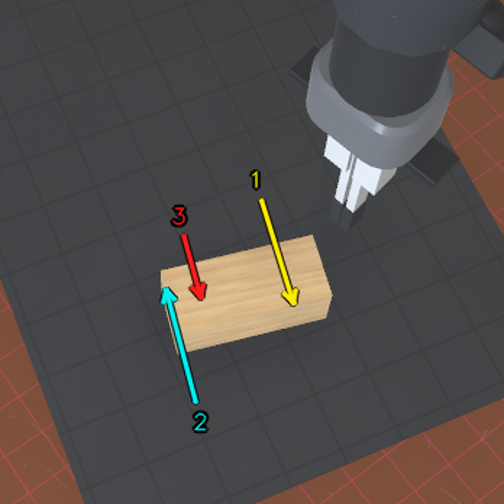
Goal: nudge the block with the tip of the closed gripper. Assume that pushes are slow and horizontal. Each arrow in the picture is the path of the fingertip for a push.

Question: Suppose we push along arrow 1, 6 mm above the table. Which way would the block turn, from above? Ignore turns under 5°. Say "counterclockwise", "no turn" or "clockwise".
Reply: clockwise
